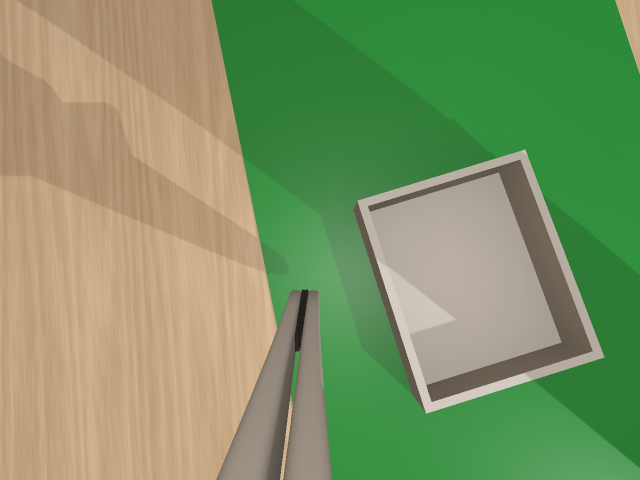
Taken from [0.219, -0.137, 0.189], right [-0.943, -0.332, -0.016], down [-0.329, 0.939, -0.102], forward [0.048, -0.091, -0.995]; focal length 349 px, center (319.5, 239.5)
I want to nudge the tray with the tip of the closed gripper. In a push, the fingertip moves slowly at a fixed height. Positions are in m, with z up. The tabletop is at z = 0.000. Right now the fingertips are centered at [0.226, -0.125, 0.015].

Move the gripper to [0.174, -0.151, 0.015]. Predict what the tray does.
It slides along with almost no turn.

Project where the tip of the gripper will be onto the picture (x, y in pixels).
[420, 280]

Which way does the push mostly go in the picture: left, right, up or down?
right

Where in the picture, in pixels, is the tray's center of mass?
[463, 276]
